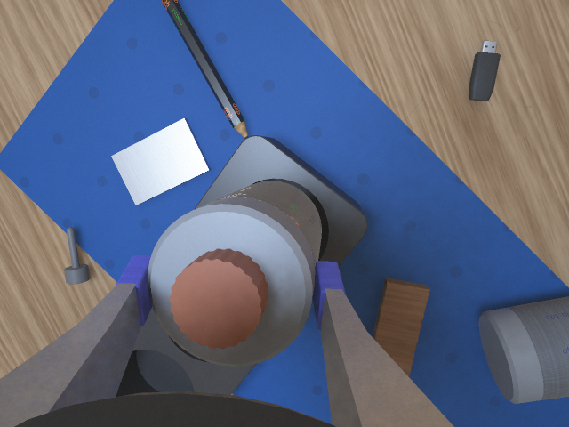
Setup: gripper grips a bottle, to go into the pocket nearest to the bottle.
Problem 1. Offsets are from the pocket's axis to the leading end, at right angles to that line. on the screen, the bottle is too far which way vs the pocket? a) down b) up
b

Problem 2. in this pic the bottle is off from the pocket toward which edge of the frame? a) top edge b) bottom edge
a

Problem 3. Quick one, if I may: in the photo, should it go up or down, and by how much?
Down, 3.2 mm
